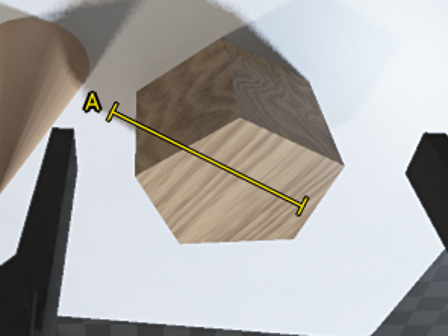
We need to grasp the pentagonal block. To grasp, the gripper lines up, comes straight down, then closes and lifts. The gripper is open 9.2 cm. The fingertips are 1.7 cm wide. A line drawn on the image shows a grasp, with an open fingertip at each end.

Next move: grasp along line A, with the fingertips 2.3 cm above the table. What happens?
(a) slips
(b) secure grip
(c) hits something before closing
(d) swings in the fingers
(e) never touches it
b
